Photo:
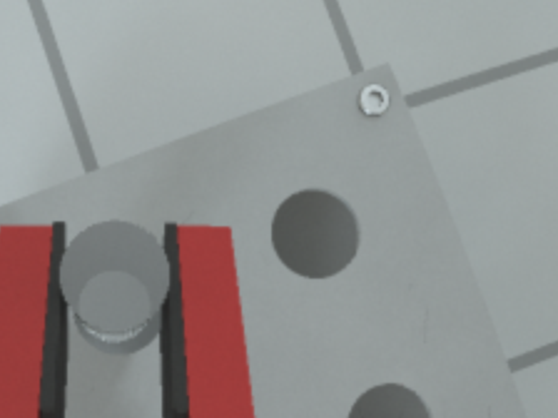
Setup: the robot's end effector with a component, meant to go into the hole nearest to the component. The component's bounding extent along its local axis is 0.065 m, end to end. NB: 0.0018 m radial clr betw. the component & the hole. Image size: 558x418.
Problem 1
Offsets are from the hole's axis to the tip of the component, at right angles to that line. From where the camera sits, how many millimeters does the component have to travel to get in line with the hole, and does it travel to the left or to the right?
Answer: 0.8 mm, to the right
